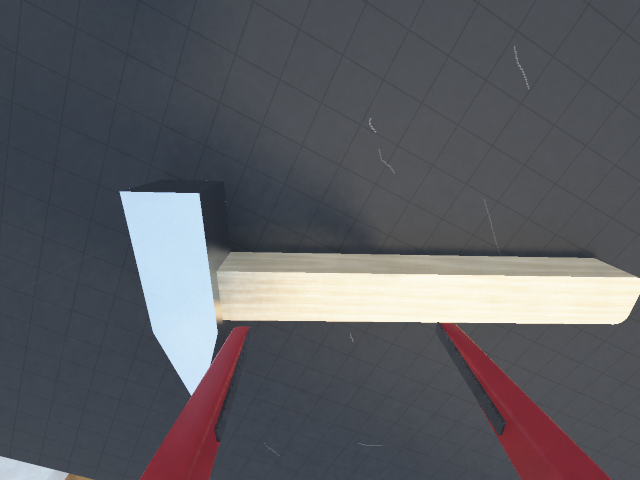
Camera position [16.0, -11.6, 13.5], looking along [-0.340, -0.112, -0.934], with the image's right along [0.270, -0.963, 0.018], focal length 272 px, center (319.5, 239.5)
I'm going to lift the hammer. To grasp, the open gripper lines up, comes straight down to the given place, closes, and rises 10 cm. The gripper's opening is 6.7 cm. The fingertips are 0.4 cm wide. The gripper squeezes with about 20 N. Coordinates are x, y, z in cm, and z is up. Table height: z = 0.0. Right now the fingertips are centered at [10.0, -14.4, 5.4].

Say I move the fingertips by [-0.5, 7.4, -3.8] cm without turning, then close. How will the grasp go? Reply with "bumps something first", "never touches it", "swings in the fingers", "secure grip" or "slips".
secure grip

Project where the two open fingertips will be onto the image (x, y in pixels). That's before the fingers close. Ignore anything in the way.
[112, 252] and [255, 250]

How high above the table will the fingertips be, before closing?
1.6 cm
